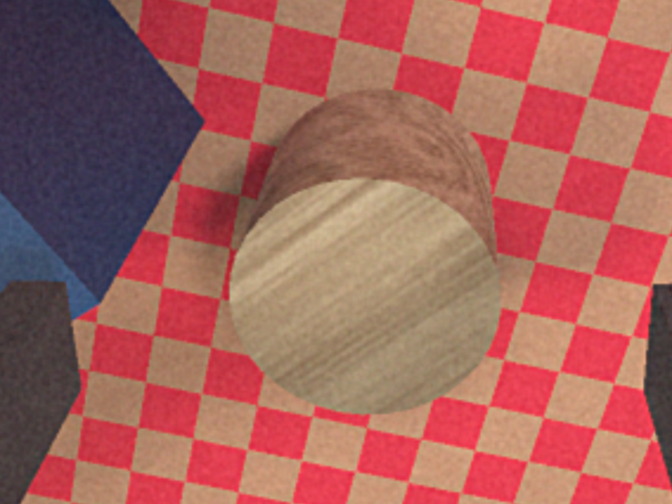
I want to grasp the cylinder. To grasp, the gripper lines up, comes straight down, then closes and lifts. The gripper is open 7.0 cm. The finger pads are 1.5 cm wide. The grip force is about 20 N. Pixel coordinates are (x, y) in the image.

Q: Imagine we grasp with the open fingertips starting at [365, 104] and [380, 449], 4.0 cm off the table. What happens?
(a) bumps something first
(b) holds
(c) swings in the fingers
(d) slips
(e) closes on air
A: b
